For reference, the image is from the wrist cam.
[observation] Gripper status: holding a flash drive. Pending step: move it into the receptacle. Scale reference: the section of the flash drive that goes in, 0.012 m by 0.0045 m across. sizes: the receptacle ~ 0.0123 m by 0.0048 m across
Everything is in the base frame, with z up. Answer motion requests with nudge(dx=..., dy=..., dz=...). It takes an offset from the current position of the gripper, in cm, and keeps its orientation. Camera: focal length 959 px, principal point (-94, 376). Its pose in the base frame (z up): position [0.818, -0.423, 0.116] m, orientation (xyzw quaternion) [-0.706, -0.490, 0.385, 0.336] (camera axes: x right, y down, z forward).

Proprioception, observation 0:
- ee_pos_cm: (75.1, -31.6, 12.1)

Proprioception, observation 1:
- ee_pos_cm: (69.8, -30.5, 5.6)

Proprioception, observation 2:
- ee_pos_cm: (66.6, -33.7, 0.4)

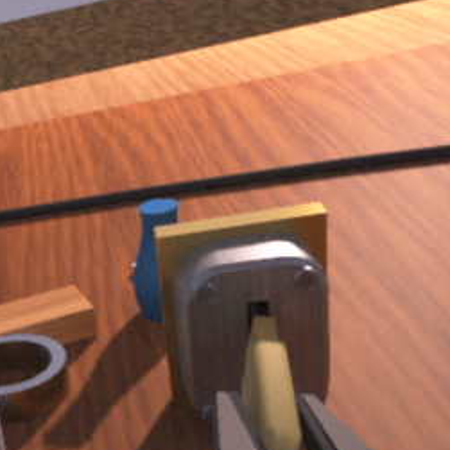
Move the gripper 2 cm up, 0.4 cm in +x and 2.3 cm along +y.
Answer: nudge(dx=0.4, dy=2.3, dz=2.0)
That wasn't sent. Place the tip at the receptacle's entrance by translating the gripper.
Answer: nudge(dx=-0.5, dy=0.3, dz=0.1)
